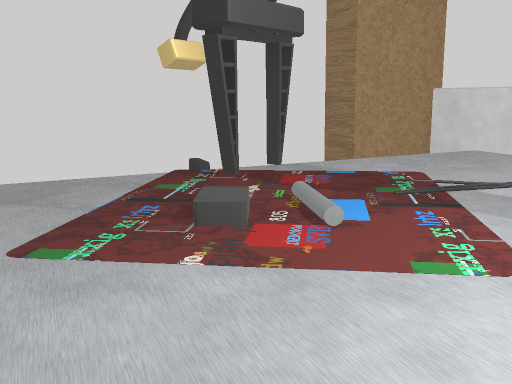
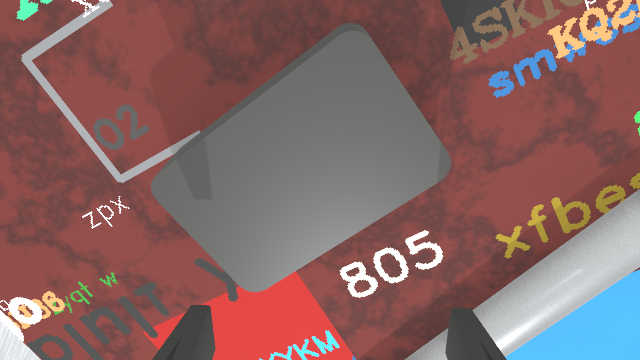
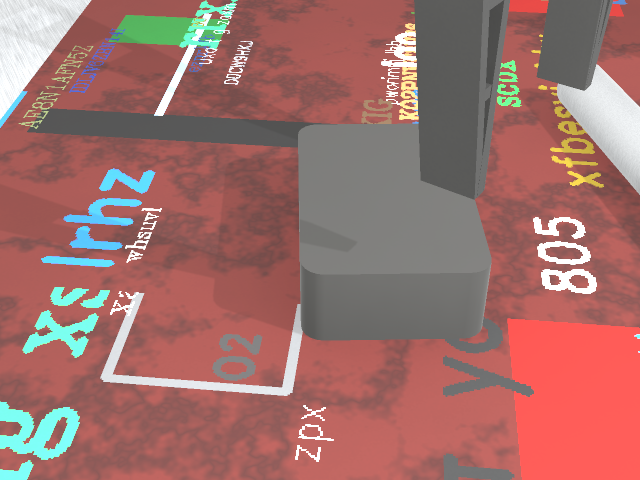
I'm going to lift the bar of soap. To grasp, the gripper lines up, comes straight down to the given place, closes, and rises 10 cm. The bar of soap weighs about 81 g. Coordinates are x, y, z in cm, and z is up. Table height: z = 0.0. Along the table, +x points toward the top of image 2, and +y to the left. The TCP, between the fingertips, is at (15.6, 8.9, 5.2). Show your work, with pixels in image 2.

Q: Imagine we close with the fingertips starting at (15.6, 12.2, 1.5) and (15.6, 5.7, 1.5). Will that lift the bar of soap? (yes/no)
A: Open fingertips: (237, 255) and (423, 256)
Their height above the table: 1.5 cm
Way in: a finger hits the bar of soap at (228, 250).
Answer: no
